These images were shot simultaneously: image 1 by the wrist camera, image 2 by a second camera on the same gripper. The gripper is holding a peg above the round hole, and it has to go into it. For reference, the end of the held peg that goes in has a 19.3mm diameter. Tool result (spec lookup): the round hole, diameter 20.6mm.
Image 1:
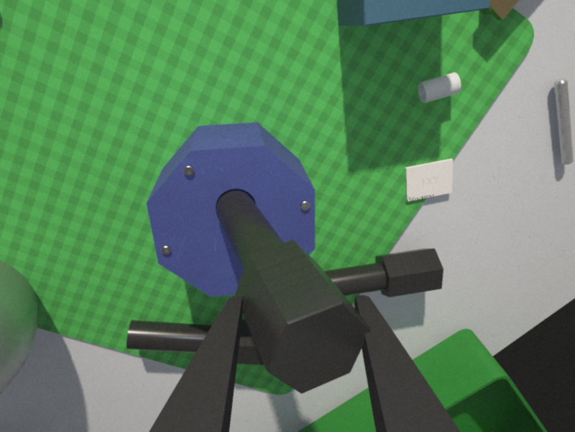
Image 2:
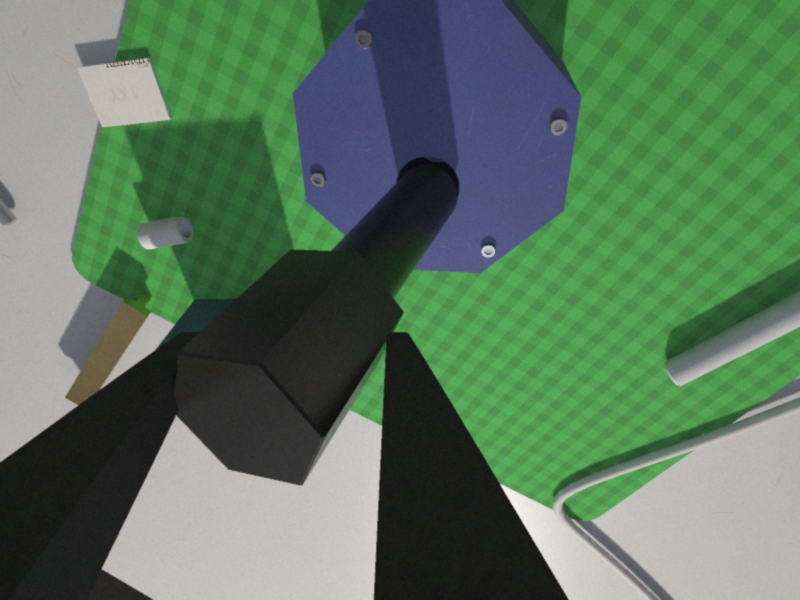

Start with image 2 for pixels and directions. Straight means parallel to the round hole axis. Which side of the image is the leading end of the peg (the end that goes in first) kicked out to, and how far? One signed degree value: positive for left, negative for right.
-12.5°

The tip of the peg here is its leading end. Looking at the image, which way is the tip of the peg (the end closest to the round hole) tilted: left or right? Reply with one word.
right
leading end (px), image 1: (234, 208)
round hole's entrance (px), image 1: (236, 207)
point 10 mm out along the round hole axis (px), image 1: (236, 215)
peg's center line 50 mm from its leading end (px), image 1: (264, 257)
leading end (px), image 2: (428, 194)
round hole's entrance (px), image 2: (427, 187)
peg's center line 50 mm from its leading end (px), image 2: (366, 270)
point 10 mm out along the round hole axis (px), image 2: (424, 200)
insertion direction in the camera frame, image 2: [0.13, -0.56, 0.82]
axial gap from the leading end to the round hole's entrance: 3.3 mm
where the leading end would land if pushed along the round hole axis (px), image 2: (429, 190)
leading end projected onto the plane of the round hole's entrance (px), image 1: (234, 206)

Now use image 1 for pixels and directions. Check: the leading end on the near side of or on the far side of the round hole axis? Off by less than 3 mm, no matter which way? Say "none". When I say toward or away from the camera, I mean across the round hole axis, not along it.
none
